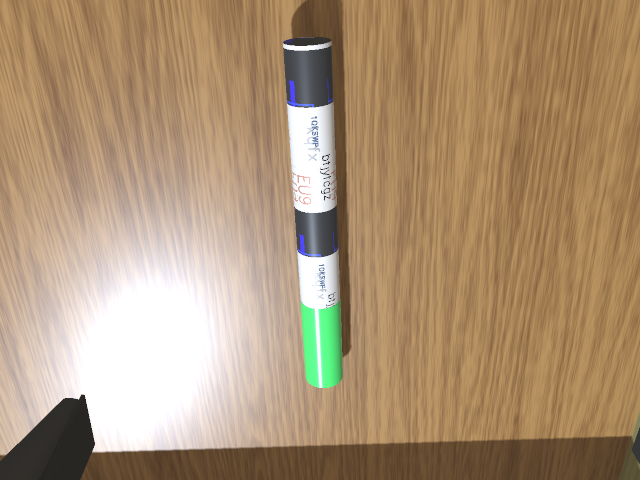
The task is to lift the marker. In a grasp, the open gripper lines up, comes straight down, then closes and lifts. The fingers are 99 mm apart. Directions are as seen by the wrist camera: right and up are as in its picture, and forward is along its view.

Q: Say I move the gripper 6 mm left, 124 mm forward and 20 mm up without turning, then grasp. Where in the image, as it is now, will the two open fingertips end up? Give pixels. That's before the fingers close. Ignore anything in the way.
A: [197, 271] and [456, 274]

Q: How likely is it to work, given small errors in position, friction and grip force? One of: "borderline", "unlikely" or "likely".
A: unlikely
